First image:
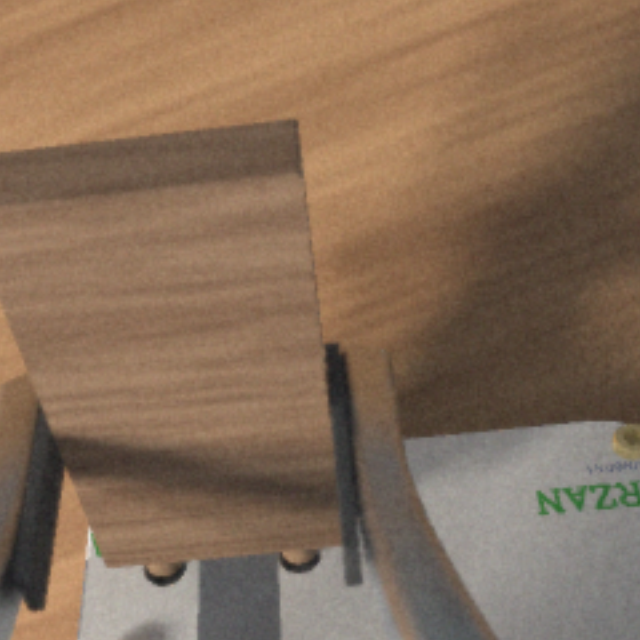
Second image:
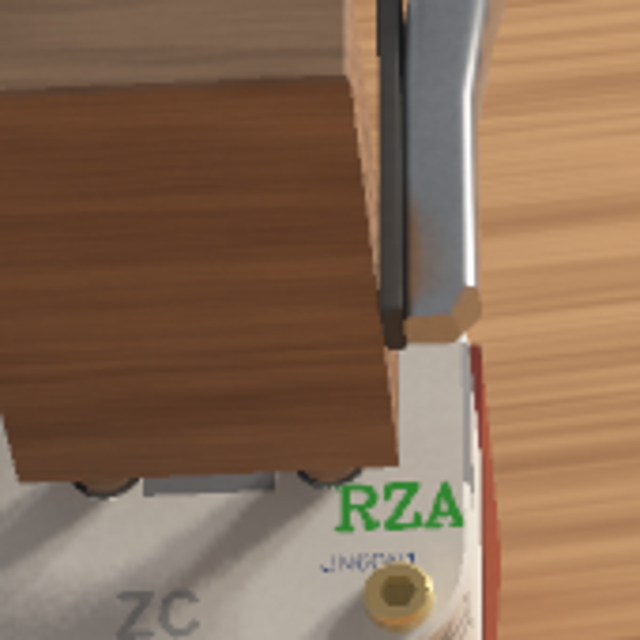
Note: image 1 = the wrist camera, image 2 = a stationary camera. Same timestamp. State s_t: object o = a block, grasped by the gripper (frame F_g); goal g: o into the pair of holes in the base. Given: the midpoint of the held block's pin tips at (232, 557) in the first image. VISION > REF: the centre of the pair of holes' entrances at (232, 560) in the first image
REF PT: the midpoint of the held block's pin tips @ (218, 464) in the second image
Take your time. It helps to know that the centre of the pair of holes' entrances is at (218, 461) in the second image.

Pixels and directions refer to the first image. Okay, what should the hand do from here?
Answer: It's lined up and straight, so push it straight in.
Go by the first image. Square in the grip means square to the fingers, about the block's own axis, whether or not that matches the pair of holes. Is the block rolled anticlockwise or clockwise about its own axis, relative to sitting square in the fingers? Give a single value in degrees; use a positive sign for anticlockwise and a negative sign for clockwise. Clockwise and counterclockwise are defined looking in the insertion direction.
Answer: 0
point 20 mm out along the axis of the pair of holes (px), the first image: (207, 456)
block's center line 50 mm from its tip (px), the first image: (153, 237)
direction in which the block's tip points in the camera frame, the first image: [0.10, 0.66, 0.74]
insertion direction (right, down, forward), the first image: [0.10, 0.66, 0.75]
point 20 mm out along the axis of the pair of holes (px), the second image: (192, 324)
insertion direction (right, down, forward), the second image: [0.03, 0.63, 0.77]
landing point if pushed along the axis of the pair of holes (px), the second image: (218, 465)
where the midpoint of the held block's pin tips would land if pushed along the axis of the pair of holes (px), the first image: (232, 558)
